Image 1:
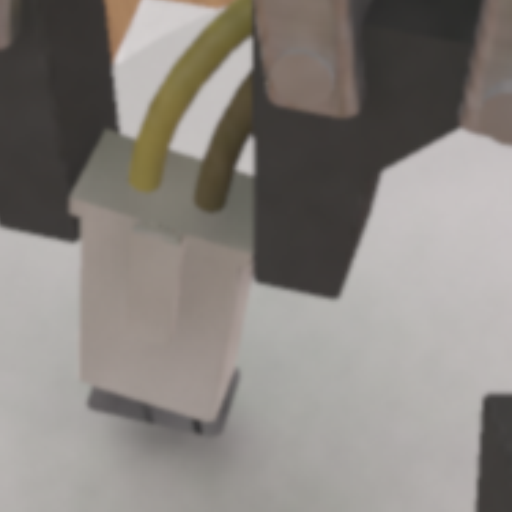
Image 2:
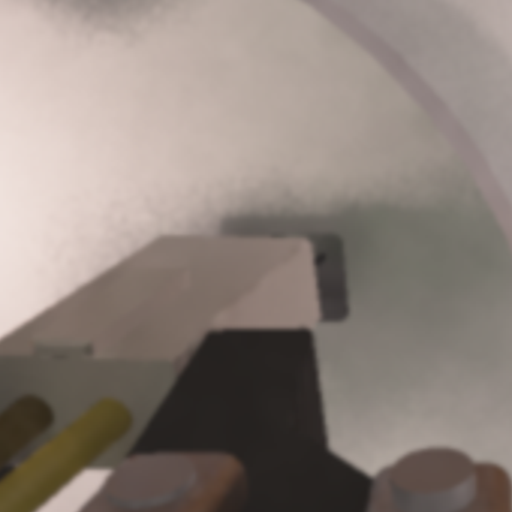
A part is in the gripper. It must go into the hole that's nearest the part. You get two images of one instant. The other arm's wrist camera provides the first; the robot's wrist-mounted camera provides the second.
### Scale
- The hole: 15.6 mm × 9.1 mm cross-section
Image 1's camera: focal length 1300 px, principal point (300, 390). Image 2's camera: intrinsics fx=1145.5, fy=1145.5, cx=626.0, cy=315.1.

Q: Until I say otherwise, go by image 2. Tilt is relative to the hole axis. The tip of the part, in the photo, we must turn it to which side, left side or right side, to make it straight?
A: left

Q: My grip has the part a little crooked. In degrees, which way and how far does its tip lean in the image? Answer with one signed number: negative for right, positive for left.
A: -9°

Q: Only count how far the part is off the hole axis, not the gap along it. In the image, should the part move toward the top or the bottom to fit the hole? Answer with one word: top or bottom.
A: bottom

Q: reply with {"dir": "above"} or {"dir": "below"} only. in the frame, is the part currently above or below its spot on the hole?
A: {"dir": "above"}

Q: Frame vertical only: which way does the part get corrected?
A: Toward the bottom

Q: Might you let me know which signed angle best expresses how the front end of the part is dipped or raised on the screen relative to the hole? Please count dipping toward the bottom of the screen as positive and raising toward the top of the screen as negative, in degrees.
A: -8°

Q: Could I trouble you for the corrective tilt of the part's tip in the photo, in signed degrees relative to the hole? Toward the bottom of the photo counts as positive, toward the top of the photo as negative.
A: +8°

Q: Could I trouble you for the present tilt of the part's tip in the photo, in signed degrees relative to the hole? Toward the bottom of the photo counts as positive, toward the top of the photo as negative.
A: -8°

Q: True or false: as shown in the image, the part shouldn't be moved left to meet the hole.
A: True

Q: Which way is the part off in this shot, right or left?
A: It's off to the left.

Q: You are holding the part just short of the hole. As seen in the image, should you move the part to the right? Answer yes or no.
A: Yes
